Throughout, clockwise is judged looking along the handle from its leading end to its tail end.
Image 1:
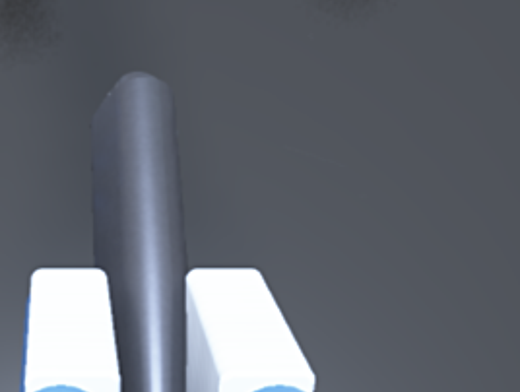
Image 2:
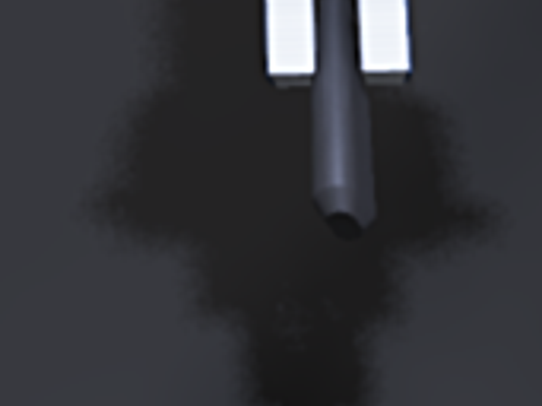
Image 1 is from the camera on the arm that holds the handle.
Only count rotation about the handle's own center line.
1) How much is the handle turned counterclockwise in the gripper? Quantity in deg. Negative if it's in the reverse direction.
+25
